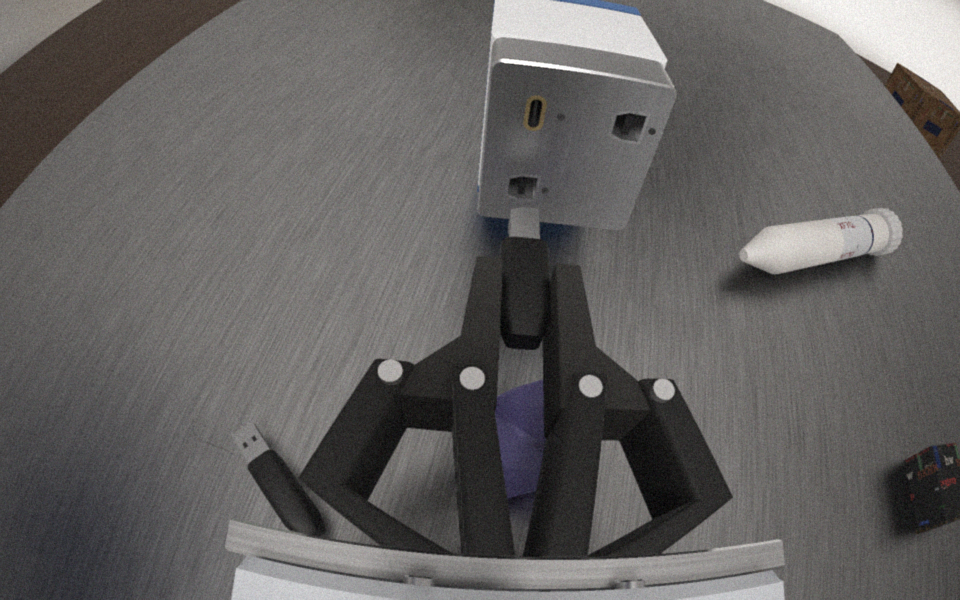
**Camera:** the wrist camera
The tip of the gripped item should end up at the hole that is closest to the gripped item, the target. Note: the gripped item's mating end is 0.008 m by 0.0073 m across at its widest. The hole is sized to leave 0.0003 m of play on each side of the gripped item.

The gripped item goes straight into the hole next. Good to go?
Yes. It's lined up and straight, so push it straight in.

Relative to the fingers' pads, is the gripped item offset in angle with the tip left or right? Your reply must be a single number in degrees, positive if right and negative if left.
0

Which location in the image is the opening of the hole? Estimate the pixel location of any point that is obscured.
x=522, y=187

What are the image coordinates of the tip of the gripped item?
x=523, y=217

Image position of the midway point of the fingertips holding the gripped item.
x=523, y=285

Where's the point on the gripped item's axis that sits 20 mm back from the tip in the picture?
x=523, y=274

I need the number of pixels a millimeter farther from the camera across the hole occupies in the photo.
2.6

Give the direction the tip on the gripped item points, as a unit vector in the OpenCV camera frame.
[0.05, -0.81, 0.58]

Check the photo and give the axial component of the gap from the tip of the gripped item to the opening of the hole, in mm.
12.2

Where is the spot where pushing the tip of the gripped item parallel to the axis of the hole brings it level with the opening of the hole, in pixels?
x=522, y=187

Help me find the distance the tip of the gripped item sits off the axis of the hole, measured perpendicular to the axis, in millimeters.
0.3
